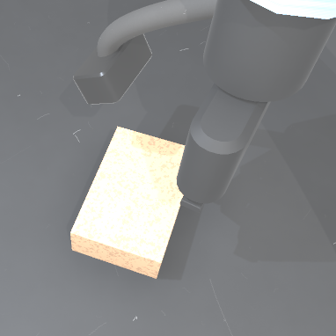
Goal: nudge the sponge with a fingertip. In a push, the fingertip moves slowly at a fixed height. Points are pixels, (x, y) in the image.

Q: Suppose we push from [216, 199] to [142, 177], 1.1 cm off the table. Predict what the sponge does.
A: It slides, and turns counterclockwise by about 25° (seen from above).
